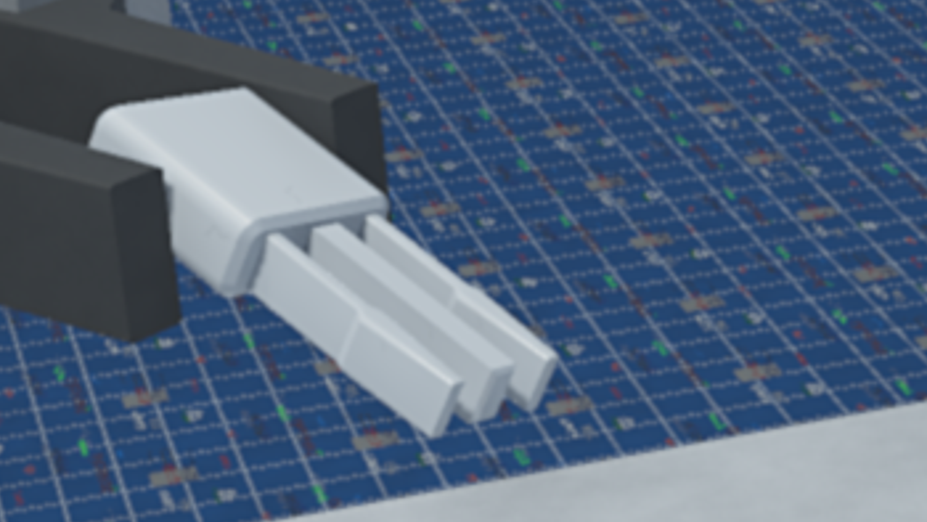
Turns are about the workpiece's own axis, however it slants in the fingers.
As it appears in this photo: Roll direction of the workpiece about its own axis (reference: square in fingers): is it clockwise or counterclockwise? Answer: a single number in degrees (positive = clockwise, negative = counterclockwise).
12.9

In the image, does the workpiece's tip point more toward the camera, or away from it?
Toward

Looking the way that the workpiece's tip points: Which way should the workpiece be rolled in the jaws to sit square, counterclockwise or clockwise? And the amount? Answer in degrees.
Clockwise, 12.9°

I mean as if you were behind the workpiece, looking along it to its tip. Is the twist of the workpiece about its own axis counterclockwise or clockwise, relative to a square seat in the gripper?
Counterclockwise

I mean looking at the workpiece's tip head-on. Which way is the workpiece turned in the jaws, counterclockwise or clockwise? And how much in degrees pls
Clockwise, 12.9°
